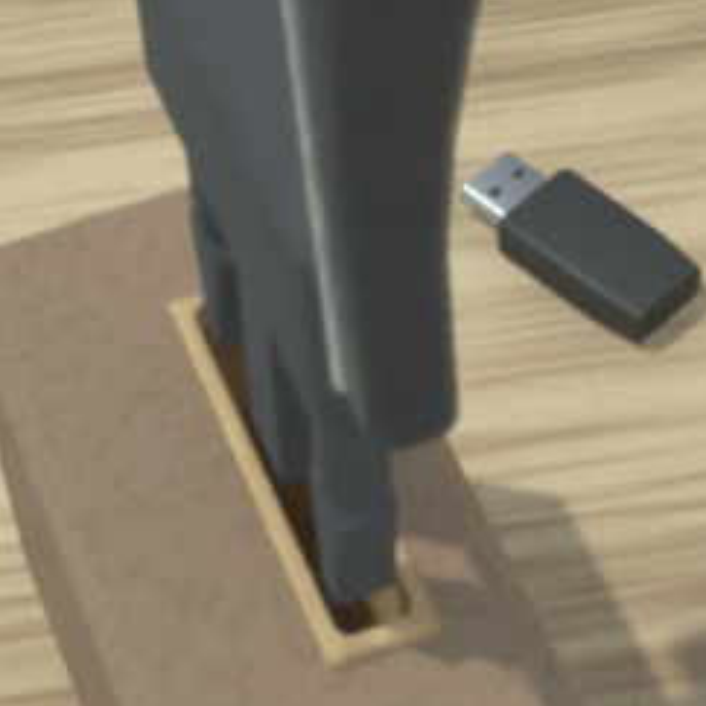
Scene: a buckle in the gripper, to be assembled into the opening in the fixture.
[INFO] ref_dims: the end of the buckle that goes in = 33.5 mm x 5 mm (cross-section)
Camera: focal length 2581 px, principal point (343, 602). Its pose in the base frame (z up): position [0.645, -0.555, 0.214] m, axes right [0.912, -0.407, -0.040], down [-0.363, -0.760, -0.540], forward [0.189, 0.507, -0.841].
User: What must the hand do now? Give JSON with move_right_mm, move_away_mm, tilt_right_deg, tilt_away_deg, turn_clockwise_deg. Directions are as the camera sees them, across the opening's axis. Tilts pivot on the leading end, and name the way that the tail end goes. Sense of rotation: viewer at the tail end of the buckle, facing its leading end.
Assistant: {"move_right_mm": 0.0, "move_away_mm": -0.1, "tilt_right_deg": 0, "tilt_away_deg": 0, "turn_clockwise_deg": 0}

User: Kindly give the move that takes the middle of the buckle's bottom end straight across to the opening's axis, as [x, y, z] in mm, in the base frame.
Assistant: [-0.1, -0.1, 0.0]

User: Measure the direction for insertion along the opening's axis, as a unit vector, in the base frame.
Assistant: [0.00, 0.00, -1.00]

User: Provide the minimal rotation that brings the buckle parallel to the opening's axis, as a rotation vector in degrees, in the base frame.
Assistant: [0, 0, 0]

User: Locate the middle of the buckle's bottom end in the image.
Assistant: (298, 447)

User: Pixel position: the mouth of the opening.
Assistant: (298, 454)

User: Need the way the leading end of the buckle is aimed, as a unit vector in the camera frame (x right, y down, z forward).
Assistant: [0.04, 0.54, 0.84]

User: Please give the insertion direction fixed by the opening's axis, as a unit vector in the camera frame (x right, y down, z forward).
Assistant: [0.04, 0.54, 0.84]

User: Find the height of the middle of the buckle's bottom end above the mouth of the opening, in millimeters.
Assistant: 1 mm

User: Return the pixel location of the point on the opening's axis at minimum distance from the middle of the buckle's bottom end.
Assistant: (298, 448)

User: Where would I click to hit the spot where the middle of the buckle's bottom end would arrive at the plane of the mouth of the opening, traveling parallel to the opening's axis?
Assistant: (298, 452)

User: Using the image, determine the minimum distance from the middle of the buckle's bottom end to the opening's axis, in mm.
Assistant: 0 mm
